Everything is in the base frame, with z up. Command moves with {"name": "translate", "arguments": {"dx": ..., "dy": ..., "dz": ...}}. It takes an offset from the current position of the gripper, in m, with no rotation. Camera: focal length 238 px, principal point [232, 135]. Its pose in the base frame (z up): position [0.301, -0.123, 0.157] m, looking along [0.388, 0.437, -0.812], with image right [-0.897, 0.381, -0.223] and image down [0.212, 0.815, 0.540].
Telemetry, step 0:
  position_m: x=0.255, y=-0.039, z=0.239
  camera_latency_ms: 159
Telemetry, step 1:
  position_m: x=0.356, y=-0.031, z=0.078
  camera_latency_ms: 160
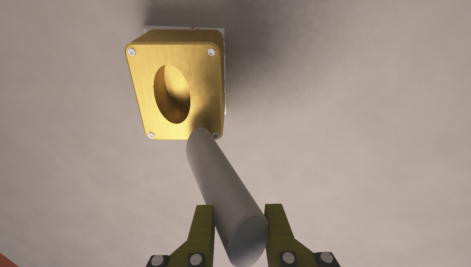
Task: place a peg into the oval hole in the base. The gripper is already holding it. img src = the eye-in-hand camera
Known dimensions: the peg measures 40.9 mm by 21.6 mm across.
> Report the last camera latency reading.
160 ms

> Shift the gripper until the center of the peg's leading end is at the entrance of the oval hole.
{"name": "translate", "arguments": {"dx": 0.004, "dy": -0.043, "dz": -0.008}}
